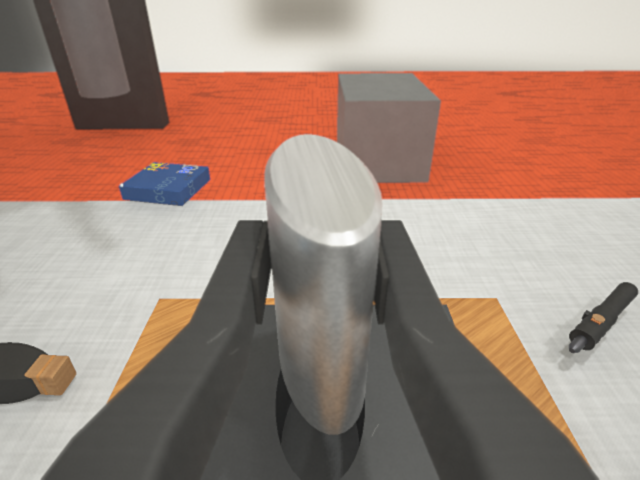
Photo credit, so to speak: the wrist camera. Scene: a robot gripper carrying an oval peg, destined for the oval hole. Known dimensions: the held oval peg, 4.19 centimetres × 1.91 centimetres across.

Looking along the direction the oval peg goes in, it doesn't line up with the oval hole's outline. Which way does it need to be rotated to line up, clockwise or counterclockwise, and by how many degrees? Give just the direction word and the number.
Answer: clockwise 9

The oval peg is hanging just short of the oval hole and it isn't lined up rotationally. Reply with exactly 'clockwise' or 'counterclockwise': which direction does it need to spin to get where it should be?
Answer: clockwise

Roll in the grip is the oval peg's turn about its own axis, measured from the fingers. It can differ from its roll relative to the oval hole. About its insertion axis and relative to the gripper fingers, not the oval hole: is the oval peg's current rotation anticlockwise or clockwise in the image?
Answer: anticlockwise

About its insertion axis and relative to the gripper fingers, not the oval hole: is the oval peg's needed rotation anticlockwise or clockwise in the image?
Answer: clockwise

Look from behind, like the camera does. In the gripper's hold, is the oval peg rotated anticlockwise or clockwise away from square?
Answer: It's rotated anticlockwise by 9 degrees.

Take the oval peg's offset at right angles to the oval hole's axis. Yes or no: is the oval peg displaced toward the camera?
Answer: No

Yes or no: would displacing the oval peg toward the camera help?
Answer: Yes

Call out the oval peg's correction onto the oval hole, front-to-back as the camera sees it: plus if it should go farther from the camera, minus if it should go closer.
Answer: -2.6 mm
